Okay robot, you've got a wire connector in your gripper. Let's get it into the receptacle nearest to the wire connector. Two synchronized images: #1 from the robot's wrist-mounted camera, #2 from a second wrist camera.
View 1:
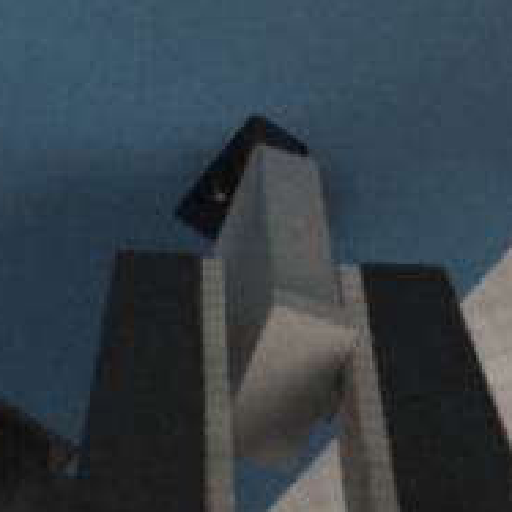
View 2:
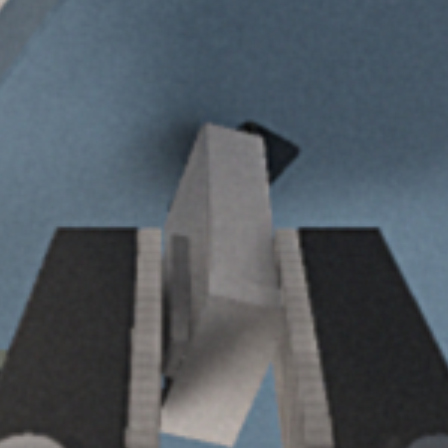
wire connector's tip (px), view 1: (263, 206)
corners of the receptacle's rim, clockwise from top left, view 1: (254, 110), (313, 149), (227, 251), (170, 214)
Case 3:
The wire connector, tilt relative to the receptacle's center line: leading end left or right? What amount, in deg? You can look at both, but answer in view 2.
0°
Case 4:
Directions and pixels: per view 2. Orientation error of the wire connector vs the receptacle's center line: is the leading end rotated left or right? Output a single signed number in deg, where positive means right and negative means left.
0
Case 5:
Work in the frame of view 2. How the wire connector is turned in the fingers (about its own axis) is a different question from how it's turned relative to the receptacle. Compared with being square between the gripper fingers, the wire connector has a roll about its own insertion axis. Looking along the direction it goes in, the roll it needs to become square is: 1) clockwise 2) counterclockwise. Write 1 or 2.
2
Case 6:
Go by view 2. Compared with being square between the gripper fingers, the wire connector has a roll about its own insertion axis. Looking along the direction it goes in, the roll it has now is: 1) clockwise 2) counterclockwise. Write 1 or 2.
1
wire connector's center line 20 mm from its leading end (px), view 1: (281, 375)
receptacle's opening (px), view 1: (240, 181)
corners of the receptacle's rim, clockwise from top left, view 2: (246, 117), (304, 149), (220, 240), (164, 211)
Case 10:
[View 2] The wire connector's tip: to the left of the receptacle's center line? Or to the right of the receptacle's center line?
left
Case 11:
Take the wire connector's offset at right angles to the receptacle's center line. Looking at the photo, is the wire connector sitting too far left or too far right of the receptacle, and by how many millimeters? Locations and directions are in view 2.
Too far left, 1.8 mm
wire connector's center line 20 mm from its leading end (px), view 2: (220, 356)
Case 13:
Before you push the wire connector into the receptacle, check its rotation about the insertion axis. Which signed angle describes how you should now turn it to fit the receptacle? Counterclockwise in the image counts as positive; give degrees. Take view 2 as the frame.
-17°
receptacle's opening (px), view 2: (233, 180)
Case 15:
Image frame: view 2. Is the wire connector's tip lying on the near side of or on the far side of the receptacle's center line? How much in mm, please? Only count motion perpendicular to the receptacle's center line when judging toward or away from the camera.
near side, 1.3 mm
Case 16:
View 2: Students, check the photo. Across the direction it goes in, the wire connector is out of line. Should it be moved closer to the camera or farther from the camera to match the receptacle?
Farther
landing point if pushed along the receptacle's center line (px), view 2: (211, 169)
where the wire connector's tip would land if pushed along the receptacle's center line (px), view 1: (262, 195)
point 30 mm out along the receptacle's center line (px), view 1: (265, 431)
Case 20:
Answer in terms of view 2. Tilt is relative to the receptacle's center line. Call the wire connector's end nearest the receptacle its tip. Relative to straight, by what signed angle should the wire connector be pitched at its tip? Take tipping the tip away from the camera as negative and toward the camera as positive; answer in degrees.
+3°
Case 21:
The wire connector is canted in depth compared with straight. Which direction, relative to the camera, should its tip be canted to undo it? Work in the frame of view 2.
Toward the camera
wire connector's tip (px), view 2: (212, 183)
